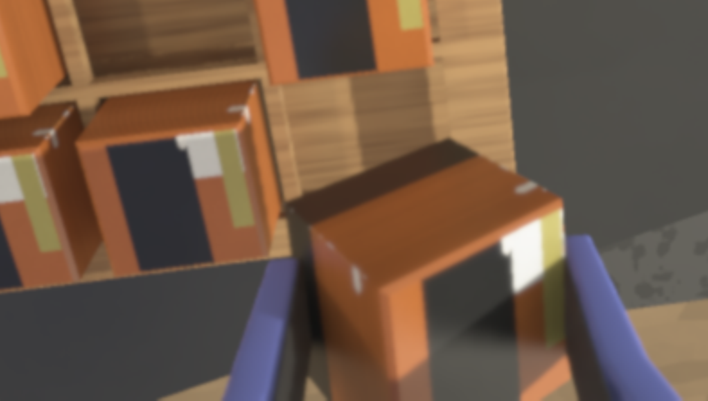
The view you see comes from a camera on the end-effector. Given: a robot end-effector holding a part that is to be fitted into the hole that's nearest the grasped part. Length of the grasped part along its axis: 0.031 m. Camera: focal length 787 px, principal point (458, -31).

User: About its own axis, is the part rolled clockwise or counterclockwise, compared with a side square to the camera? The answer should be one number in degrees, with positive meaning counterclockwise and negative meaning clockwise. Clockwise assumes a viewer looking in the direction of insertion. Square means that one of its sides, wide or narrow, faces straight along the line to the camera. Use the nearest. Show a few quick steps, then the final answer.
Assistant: Across its leading end, its midline runs from (298, 286) to (448, 216)
Square to the camera, that would run from (320, 325) to (432, 178)
So it's rolled about 36° clockwise
So: -36

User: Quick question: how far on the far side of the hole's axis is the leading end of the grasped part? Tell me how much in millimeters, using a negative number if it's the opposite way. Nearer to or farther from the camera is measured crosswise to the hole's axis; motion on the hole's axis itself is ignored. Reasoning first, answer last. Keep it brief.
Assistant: Leading end at (378, 249), hole at (370, 138)
Gap along the axis ≈ 41.3 mm
Pushed straight in, it lands at (382, 130)
Its miss has a component of 8.3 px to the near side
Scale that way ≈ 3.89 px/mm
Offset = 8.3 / 3.89 = 2.1 mm
So: -2.1

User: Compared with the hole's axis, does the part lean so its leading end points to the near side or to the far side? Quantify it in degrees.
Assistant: Far side, 10 degrees

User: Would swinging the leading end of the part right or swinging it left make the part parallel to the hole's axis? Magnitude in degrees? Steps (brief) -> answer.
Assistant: Leading end at (378, 249)
30 mm back along its center line: (483, 337)
If it were straight, that would be at (373, 387)
The difference has a component of 109.2 px right
At about 6.91 px/mm, that's 109.2 / 6.91 = 15.8 mm
Its tail end leans asin(15.8 / 30) = 32° that way, so its leading end points left
So: Right, 32 degrees

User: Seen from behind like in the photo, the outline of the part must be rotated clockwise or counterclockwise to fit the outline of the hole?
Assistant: counterclockwise

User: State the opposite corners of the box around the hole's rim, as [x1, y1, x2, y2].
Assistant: [276, 56, 458, 216]

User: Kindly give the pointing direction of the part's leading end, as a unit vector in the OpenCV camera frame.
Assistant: [-0.60, -0.15, 0.79]

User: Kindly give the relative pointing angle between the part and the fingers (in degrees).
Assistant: 33 degrees

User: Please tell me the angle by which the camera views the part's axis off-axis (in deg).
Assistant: 42 degrees
